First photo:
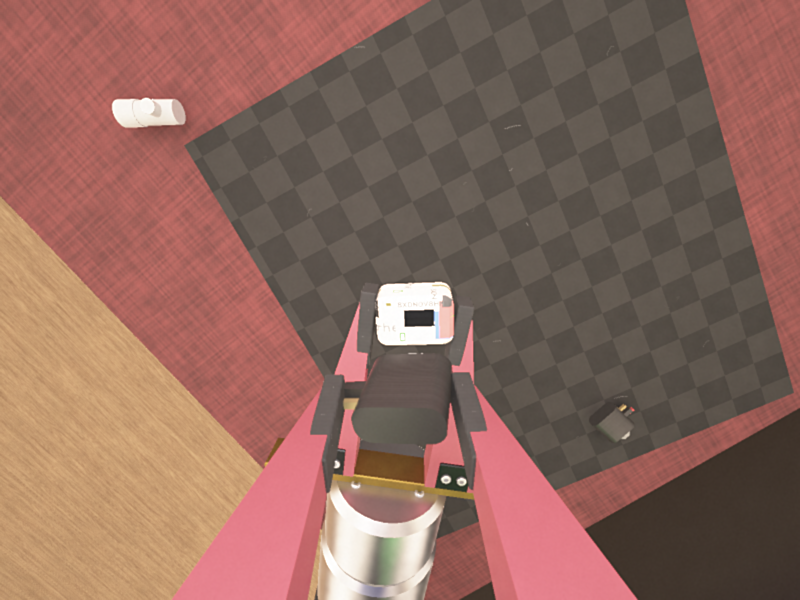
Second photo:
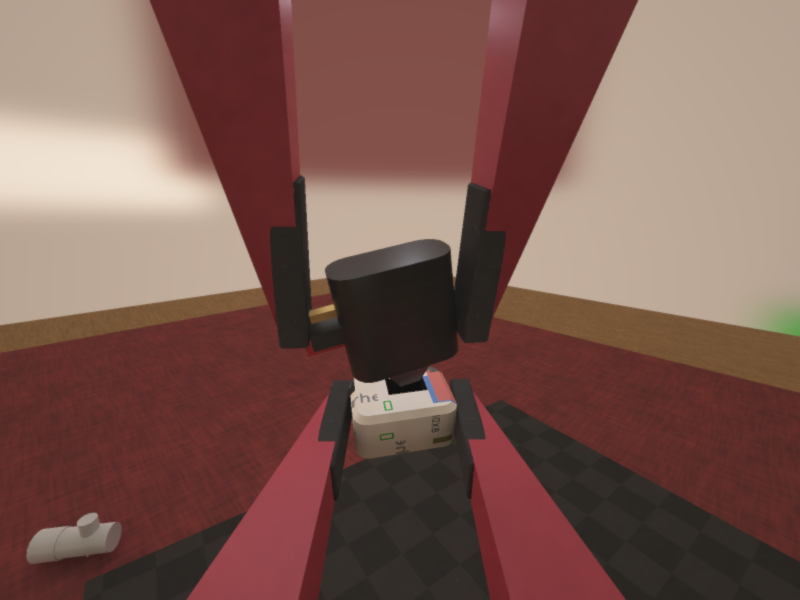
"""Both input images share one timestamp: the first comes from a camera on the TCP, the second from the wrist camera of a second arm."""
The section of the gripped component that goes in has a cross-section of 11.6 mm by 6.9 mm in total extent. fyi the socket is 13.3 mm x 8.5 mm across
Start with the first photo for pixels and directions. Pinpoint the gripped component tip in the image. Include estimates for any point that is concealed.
(416, 357)

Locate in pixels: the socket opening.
(419, 318)

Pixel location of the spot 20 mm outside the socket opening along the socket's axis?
(419, 342)

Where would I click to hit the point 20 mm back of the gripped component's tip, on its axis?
(408, 388)

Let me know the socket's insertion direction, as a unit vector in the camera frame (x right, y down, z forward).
[0.04, -0.41, 0.91]

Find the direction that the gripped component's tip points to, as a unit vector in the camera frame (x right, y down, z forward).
[0.19, -0.42, 0.89]

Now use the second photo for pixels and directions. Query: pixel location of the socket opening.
(405, 384)

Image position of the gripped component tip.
(408, 379)

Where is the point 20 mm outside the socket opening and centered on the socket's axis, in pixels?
(406, 333)

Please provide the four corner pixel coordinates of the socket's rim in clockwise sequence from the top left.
(384, 379), (421, 374), (427, 390), (388, 395)

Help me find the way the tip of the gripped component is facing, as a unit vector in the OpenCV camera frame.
[0.14, 0.87, 0.46]

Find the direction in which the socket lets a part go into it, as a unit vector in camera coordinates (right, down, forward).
[0.00, 0.90, 0.43]

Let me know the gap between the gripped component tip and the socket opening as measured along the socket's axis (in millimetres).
11.5

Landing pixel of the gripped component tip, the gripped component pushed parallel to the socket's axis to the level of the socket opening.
(408, 409)

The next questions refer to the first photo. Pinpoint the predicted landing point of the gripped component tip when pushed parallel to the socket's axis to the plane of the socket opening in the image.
(416, 342)

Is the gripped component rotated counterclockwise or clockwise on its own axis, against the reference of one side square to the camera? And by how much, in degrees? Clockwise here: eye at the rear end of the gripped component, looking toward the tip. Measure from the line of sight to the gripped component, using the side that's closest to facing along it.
20° counterclockwise

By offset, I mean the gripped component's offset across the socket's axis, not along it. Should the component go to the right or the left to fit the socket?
It should go to the right.

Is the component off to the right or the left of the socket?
It's off to the left.

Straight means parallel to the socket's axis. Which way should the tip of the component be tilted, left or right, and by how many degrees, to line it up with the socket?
Left, 8 degrees

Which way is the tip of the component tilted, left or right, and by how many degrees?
Right, 8 degrees

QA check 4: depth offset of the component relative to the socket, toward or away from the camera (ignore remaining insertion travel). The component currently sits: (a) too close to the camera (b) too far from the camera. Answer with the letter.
b

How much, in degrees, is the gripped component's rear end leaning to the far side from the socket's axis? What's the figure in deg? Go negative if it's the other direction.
+1

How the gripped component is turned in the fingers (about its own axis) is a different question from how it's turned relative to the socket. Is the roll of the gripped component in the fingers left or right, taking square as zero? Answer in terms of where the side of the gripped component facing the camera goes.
Left

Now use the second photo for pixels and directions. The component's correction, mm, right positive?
-0.9 mm
